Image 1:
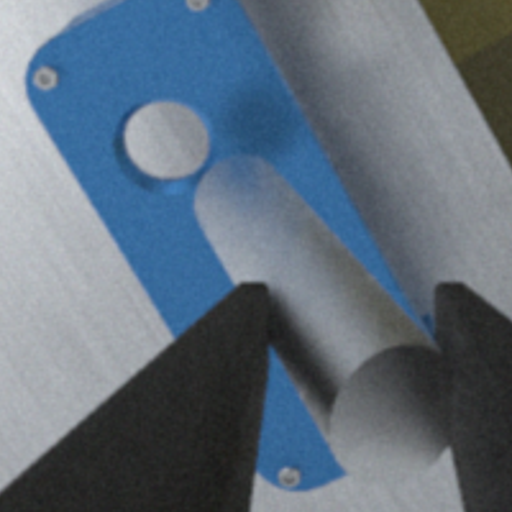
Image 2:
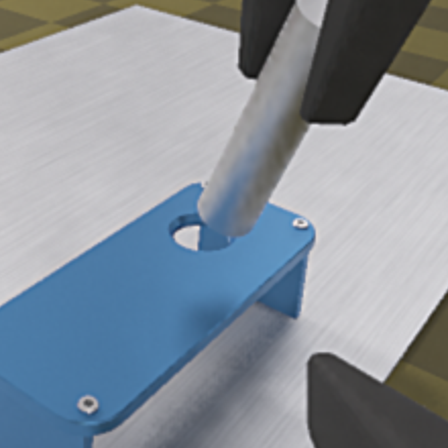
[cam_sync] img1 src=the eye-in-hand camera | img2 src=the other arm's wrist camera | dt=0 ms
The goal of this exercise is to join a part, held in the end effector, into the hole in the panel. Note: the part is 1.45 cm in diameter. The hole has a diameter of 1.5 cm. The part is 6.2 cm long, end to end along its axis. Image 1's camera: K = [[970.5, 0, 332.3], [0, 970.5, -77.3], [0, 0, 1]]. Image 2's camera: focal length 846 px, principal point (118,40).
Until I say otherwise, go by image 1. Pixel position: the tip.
(239,199)

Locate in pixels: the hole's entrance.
(164,146)

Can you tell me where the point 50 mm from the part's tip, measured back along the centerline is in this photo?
(355,356)

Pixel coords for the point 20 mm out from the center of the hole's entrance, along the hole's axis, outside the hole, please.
(140,199)

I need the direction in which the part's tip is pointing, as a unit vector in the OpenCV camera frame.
[-0.34, -0.08, 0.94]

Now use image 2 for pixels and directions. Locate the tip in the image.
(226,213)

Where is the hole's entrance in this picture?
(202,231)

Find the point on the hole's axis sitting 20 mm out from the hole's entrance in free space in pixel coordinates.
(208,163)

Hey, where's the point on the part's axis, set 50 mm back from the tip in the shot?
(308,56)

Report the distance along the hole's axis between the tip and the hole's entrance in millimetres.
15 mm

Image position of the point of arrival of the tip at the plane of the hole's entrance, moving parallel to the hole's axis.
(221,264)

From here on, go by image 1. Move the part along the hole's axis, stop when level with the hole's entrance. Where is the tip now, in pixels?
(248,160)

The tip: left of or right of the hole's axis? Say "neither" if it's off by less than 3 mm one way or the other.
right

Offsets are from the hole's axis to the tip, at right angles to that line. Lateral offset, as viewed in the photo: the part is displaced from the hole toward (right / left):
Right

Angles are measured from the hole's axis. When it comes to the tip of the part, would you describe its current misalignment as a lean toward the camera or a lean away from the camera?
Away

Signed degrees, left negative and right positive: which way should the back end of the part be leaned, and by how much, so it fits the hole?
-18°

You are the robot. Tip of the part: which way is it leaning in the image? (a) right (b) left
b
